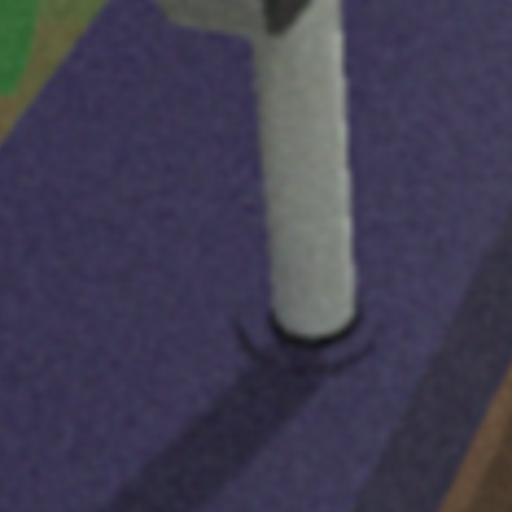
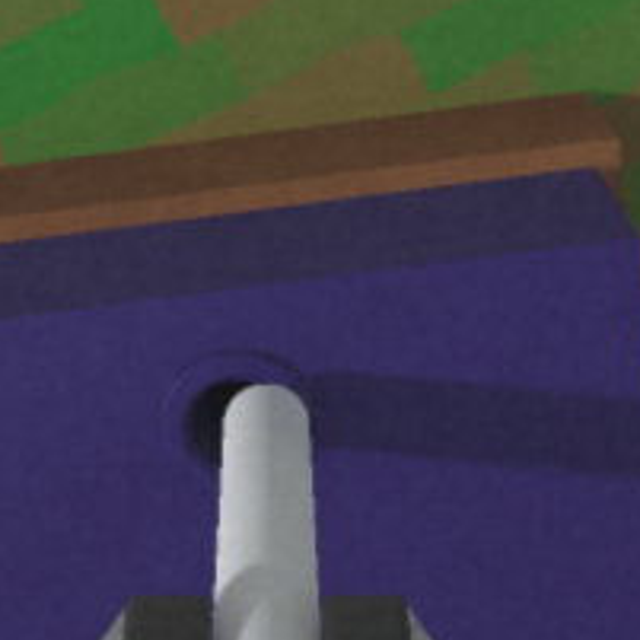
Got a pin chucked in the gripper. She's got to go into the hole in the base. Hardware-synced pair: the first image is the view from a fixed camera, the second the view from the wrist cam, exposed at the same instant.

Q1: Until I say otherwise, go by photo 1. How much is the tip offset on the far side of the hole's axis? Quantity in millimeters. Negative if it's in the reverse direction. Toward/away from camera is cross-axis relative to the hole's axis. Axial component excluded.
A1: -3.4
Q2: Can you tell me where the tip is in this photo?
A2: x=313, y=307
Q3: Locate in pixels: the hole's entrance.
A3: x=311, y=314
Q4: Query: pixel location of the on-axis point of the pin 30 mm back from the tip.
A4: x=298, y=67
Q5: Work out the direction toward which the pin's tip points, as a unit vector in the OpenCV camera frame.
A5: [-0.04, 0.64, 0.77]
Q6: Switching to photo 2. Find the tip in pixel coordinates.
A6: x=266, y=424
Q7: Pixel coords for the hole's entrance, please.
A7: x=237, y=428
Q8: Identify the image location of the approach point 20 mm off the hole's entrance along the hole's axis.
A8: x=234, y=522
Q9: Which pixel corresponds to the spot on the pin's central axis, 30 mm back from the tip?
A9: x=266, y=577
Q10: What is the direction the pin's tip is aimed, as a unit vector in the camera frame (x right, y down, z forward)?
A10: [0.00, -0.18, 0.98]
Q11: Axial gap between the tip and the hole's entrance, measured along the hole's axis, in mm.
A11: 4.2 mm
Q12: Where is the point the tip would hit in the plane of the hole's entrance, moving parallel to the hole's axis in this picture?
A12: x=266, y=407
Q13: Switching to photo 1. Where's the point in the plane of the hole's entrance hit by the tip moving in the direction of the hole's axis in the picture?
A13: x=315, y=337
